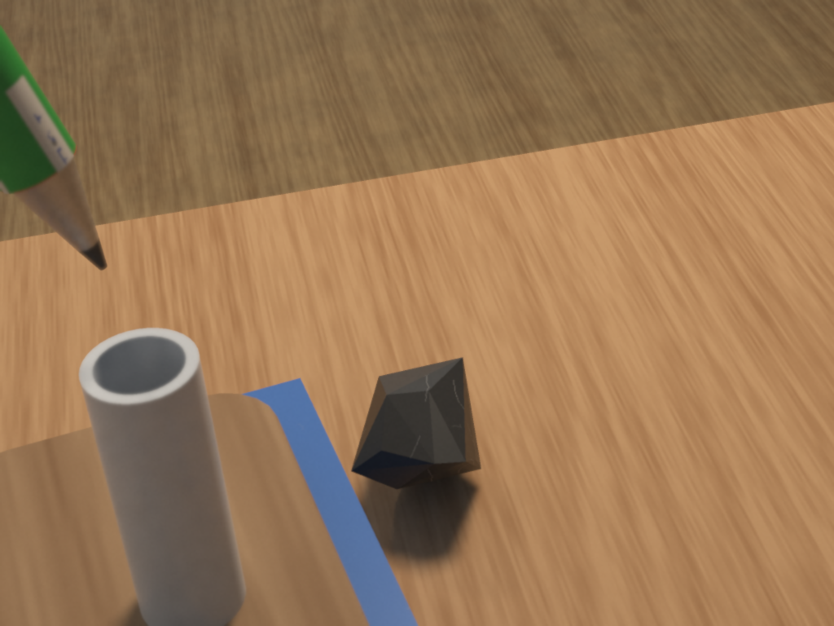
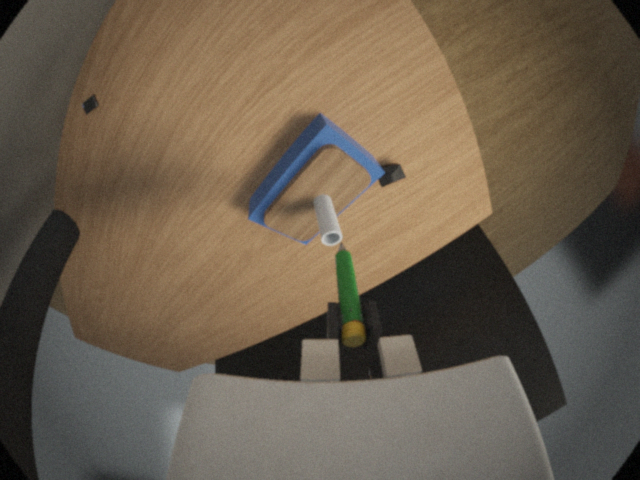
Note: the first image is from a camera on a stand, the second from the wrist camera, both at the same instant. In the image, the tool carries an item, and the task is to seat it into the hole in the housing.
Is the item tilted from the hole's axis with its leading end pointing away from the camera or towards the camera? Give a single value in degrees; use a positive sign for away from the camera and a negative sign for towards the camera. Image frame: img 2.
18
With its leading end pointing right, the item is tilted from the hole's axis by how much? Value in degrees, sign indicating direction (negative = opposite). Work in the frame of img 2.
5
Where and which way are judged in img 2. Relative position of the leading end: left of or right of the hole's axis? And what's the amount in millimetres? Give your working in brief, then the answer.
Leading end at [341, 242], hole at [331, 238]
Gap along the axis ≈ 12.1 mm
Pushed straight in, it lands at [338, 231]
Its miss has a component of 7.6 px right
Scale that way ≈ 1.23 px/mm
Offset = 7.6 / 1.23 = 6.2 mm
Answer: Right, 6.2 mm
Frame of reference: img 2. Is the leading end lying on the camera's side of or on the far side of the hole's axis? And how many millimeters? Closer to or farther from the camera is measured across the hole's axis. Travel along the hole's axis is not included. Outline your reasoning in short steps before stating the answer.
Img 2: leading end at [341, 242], hole at [331, 238]
Img 1: leading end at [103, 267], hole at [139, 364]
Let g be the gap along the axis, d the offset away from img 2's camera, and s the offset to the right in img 2
s ≈ 6.2 mm
In img 2 it looks 5.0 mm out along the axis: 0.76 g + 0.66 d - 0.01 s = 5.0
In img 1 it looks 14.8 mm out along the axis: 0.8 g - 0.32 d + 0.51 s = 14.8
Solving: g = 12.1 mm, d = -6.2 mm
Answer: Camera's side, 6.2 mm
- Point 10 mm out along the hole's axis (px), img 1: [126, 309]
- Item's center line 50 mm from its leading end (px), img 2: [347, 287]
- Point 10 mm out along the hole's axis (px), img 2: [334, 247]
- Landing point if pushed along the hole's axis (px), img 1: [119, 333]
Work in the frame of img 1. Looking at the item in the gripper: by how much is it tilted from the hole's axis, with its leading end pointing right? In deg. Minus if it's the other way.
18
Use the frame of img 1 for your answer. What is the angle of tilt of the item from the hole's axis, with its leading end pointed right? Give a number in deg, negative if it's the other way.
18
